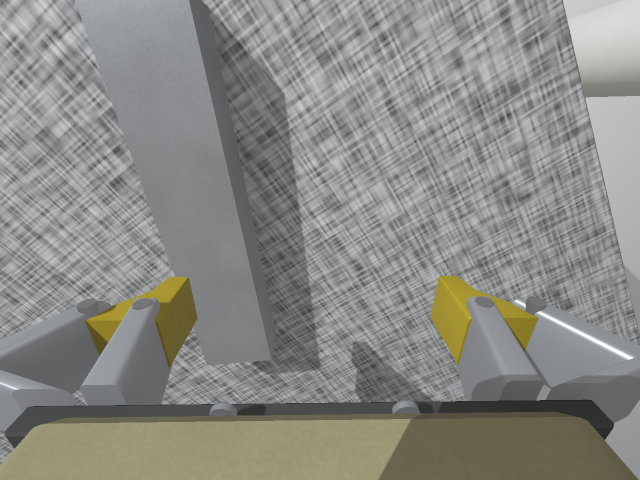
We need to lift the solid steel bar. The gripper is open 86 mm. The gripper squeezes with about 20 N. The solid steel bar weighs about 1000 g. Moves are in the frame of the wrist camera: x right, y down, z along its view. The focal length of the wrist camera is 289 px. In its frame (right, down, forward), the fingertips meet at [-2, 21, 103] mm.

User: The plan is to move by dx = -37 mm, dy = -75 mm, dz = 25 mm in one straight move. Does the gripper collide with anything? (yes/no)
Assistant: yes

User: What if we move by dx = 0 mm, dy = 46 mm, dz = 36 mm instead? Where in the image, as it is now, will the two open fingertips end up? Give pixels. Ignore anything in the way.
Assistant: [226, 379] and [404, 377]

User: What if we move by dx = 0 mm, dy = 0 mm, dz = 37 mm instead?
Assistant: [226, 283] and [404, 282]

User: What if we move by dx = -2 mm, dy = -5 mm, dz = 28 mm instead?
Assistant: [217, 275] and [406, 274]
